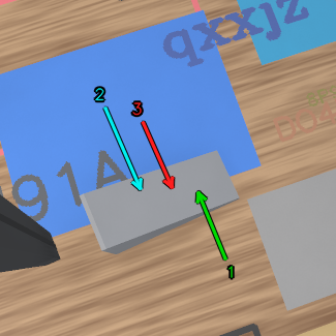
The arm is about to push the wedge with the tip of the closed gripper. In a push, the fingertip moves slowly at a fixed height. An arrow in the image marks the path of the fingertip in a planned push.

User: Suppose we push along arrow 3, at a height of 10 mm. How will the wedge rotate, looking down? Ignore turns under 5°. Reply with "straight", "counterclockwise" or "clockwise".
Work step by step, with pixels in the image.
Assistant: The push goes from [143, 122] to [171, 187].
In the image, it goes mostly down.
The center of mass is at [148, 206].
The push's line passes right of the center of mass.
Pushing down, right of the center of mass, turns it clockwise.
Answer: clockwise
